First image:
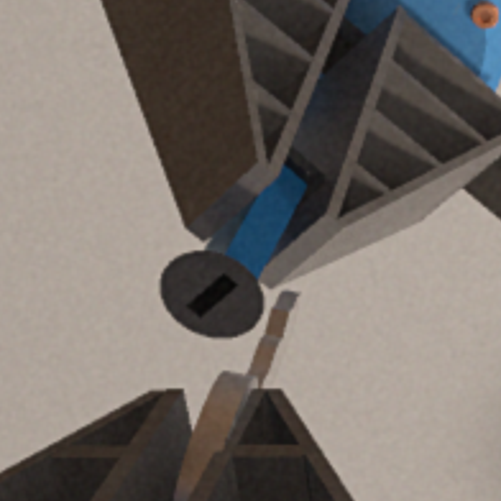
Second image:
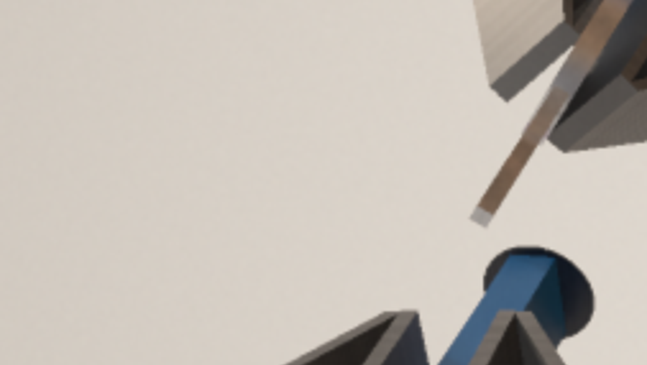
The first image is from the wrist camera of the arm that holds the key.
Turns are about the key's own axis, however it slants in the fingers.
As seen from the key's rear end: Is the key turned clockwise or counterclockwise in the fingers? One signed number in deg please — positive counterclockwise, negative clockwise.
-15
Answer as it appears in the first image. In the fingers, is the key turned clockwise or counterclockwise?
clockwise
